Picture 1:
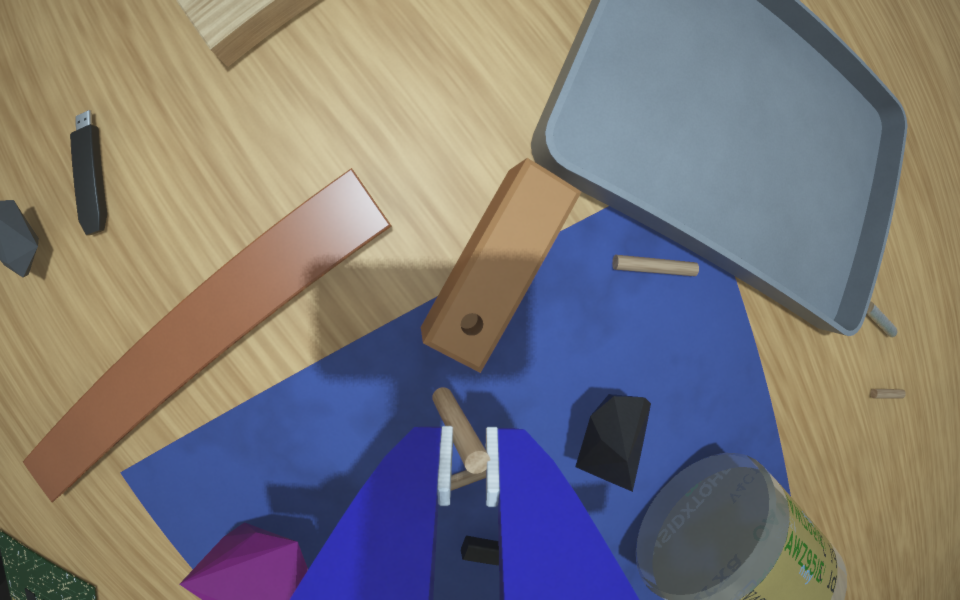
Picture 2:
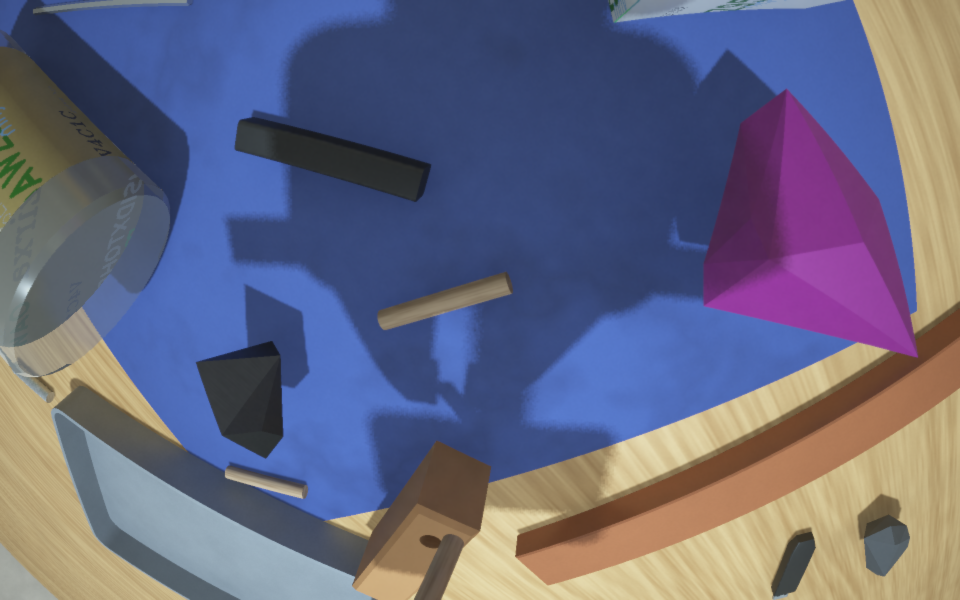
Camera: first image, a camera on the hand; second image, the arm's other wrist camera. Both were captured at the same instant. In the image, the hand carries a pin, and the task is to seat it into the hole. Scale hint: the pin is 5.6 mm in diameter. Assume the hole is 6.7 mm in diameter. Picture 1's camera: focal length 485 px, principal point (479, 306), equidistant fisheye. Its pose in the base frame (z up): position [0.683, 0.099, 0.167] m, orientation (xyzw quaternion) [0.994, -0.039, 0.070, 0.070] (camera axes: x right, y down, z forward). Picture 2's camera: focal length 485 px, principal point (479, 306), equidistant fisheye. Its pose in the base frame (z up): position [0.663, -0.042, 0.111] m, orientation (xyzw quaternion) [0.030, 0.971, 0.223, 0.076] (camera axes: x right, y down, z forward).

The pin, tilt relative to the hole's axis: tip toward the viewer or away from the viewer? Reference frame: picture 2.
away
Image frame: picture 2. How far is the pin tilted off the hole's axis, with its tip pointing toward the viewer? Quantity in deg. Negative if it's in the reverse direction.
-3
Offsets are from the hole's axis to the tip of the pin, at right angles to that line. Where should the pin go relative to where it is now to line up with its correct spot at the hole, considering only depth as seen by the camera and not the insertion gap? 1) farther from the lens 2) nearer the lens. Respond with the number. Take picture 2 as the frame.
1
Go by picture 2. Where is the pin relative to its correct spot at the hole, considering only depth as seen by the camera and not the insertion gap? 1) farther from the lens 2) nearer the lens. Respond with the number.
2
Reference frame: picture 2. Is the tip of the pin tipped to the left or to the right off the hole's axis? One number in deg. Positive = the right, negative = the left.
9
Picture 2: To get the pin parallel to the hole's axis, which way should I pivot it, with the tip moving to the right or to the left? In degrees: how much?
9 degrees left
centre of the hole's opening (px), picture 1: (472, 324)
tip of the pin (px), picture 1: (442, 396)
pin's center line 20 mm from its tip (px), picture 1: (459, 429)
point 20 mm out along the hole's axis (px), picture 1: (482, 338)
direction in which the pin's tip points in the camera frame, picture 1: [-0.27, -0.22, 0.94]
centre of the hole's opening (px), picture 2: (430, 541)
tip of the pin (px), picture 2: (453, 541)
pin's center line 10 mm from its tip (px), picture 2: (440, 571)
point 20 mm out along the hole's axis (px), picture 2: (415, 598)
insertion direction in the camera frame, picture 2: [0.13, -0.44, 0.89]
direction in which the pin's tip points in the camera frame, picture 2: [0.27, -0.35, 0.90]
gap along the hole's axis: 11.8 mm
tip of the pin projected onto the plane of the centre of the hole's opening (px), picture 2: (461, 506)
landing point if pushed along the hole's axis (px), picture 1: (439, 384)
